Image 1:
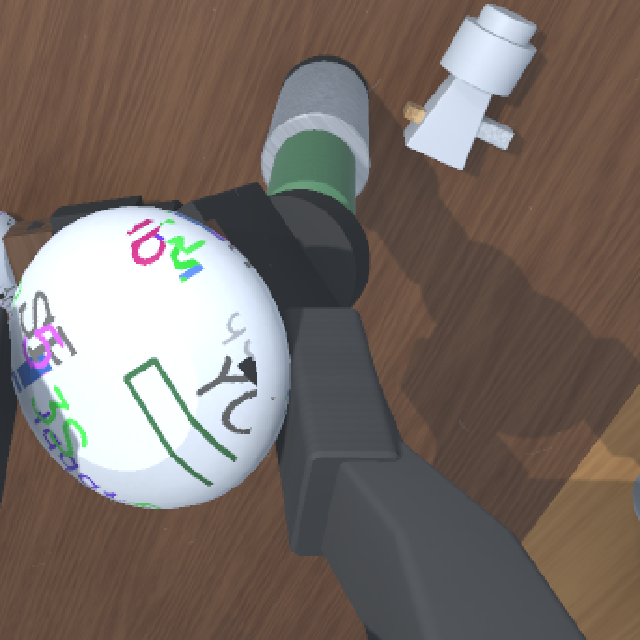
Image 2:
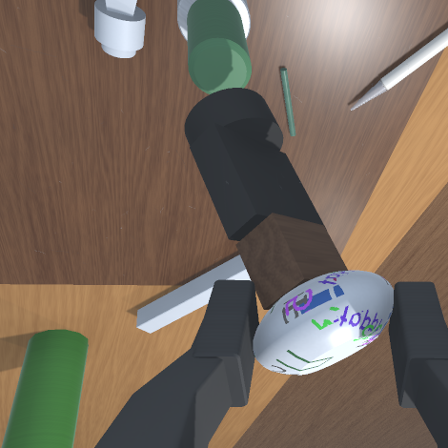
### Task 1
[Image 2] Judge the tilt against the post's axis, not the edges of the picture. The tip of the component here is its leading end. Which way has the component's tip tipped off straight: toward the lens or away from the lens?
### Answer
Toward the lens, by 13.5°.
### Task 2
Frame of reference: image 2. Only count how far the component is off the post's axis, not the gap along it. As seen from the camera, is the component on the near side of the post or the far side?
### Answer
far
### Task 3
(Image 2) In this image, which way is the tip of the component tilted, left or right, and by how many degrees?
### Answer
Left, 14.8 degrees
